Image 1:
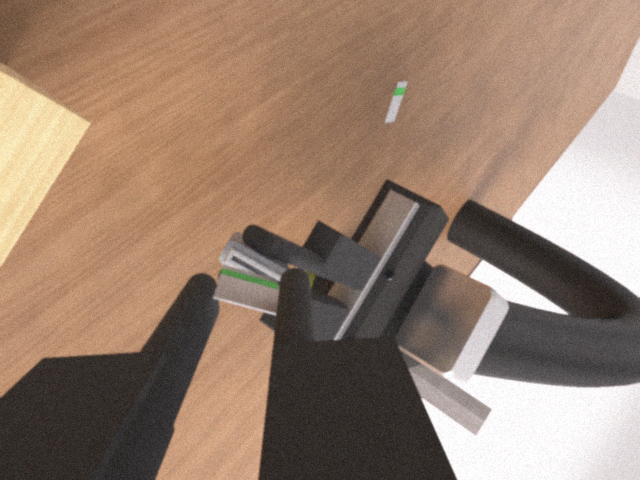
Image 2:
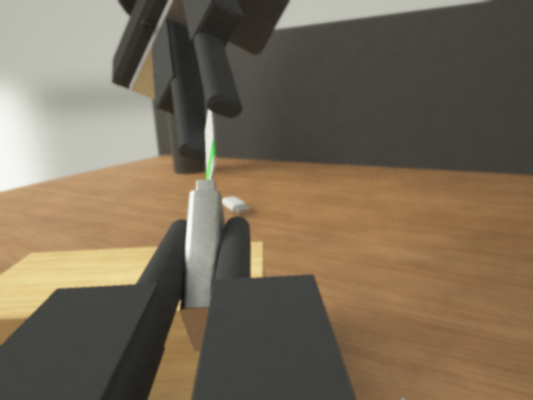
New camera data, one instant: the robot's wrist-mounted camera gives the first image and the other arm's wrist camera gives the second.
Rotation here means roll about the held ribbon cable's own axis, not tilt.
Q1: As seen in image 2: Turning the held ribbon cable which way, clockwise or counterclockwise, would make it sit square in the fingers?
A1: Clockwise
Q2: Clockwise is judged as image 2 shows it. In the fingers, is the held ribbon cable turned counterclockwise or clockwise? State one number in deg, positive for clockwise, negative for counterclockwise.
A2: -21
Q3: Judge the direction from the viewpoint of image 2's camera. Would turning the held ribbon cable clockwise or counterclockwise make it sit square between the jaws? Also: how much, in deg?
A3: Clockwise, 21°
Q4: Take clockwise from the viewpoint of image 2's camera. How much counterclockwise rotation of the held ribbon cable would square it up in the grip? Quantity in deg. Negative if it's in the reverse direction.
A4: -21
